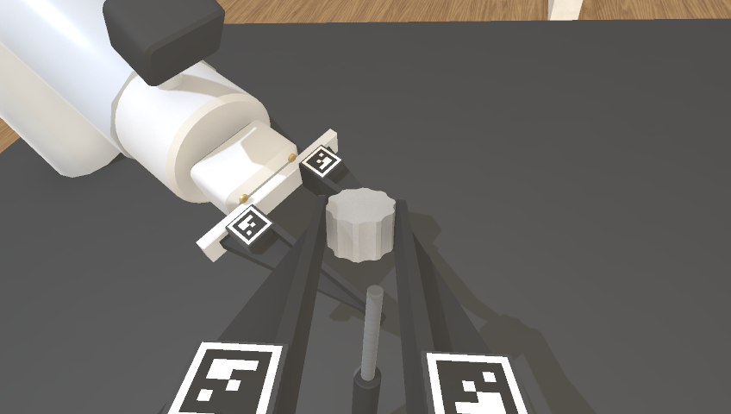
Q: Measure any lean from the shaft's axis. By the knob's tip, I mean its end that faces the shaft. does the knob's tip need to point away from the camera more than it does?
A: yes
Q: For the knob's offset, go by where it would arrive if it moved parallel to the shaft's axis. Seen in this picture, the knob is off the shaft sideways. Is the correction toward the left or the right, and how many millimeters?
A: Toward the right, 7 mm
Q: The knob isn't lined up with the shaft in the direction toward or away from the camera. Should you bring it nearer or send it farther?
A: Nearer
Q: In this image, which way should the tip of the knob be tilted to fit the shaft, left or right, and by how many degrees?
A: Left, 3 degrees
